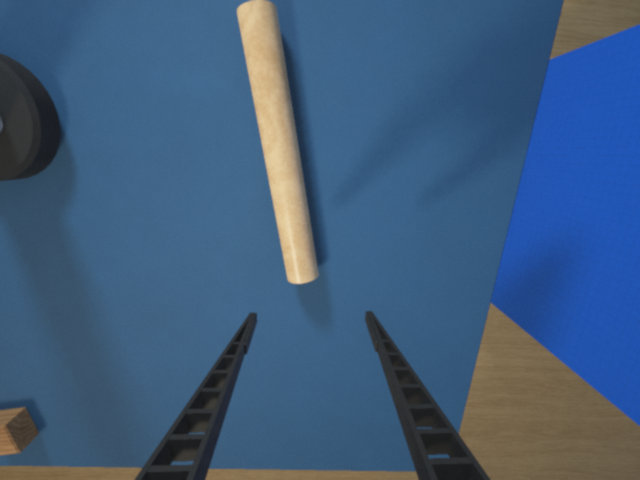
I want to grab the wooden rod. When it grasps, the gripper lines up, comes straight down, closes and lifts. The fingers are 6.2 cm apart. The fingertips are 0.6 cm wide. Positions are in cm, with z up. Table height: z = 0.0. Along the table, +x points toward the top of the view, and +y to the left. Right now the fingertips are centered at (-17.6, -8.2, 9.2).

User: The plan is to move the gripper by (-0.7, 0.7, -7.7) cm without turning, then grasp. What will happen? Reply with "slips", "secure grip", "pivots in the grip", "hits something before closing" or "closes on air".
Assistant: secure grip

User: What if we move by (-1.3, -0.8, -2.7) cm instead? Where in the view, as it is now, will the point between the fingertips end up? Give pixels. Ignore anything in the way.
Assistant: (323, 312)
